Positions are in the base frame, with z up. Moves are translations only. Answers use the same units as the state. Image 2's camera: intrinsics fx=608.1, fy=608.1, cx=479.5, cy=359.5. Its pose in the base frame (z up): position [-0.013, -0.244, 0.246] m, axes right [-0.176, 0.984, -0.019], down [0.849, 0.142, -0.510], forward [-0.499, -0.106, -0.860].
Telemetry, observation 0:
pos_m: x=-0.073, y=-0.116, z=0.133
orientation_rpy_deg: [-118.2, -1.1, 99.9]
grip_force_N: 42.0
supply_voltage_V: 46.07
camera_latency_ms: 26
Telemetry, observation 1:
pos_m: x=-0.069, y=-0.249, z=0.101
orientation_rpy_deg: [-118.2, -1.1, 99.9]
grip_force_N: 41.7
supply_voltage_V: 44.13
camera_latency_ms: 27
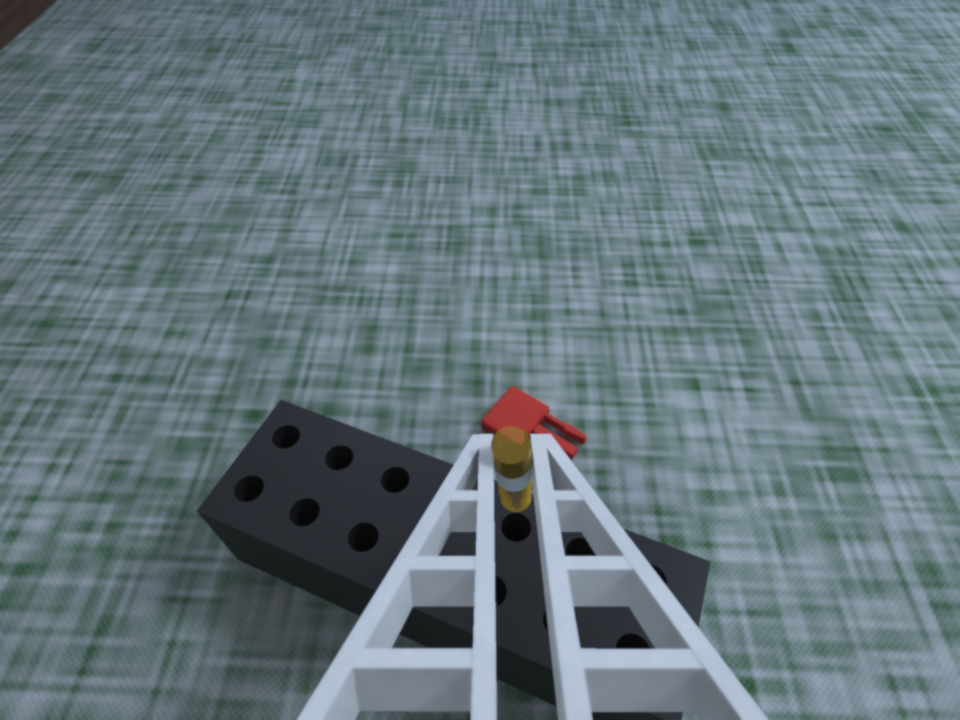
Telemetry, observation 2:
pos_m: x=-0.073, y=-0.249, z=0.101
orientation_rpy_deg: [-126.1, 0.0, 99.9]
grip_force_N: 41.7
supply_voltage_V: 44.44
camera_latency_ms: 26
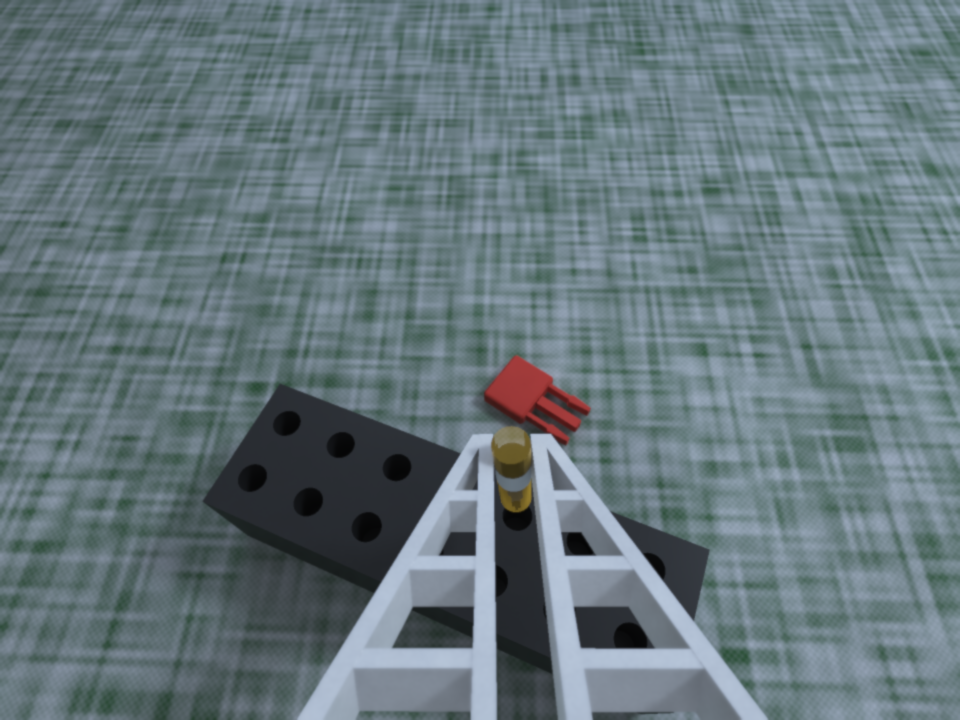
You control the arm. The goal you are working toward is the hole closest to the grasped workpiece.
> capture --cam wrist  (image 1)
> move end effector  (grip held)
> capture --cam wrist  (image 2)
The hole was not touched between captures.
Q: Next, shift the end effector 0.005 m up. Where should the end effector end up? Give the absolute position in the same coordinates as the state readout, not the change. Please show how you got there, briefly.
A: Now at x=-0.073, y=-0.249, z=0.101
Move by x=0.000, y=0.000, z=0.005
x: -0.073 + 0.000 = -0.073
y: -0.249 + 0.000 = -0.249
z: 0.101 + 0.005 = 0.106
So: x=-0.073, y=-0.249, z=0.106

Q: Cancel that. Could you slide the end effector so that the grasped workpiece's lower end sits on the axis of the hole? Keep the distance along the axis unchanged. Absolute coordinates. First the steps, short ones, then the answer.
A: Now at x=-0.073, y=-0.249, z=0.101
Move by x=-0.003, y=0.001, z=0.000
x: -0.073 - 0.003 = -0.076
y: -0.249 + 0.001 = -0.248
z: 0.101 + 0.000 = 0.101
So: x=-0.076, y=-0.248, z=0.101

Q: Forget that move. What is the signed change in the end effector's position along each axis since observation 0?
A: x=0.000, y=-0.133, z=-0.032
